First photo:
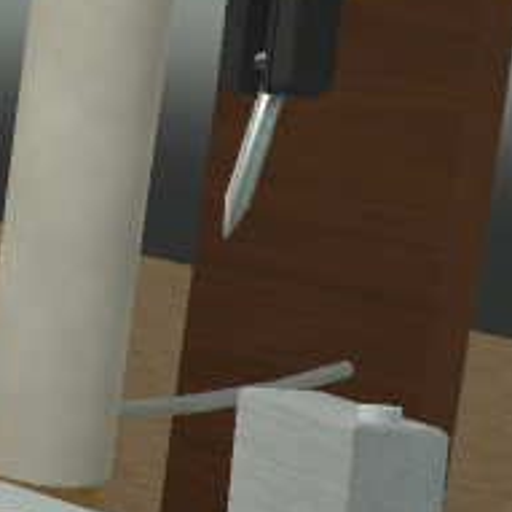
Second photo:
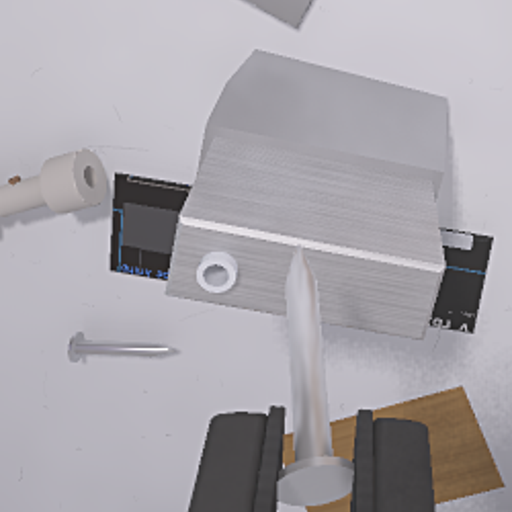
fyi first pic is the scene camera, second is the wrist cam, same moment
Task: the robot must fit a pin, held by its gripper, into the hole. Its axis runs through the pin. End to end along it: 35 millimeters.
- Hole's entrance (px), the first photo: (380,407)
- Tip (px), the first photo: (225,236)
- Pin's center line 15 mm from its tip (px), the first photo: (249,162)
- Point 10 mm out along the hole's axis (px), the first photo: (386,352)
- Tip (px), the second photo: (298,245)
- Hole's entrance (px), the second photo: (216,275)
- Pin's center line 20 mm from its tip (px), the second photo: (307,367)
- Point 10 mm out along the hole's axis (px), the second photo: (205,307)
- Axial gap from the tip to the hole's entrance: 28.1 mm
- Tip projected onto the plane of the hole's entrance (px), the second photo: (311,163)
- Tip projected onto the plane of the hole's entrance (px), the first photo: (211,388)
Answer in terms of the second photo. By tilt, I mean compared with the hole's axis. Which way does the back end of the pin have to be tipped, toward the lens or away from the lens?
Toward the lens
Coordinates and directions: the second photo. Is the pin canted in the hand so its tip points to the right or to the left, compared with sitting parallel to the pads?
Left
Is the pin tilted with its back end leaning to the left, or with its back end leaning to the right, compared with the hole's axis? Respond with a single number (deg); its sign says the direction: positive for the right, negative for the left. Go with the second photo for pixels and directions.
12
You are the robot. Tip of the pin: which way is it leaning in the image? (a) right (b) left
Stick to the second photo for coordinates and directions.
b
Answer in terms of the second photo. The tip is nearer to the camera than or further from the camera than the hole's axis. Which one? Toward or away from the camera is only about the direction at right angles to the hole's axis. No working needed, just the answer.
Nearer
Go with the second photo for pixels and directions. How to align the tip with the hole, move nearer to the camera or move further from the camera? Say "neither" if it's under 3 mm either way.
Further
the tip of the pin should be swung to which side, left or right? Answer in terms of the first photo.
right
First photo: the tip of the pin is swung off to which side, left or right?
left
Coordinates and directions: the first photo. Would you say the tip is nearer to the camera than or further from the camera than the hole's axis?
Further
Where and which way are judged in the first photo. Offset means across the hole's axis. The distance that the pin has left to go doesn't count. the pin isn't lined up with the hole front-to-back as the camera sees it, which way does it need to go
forward, toward the camera
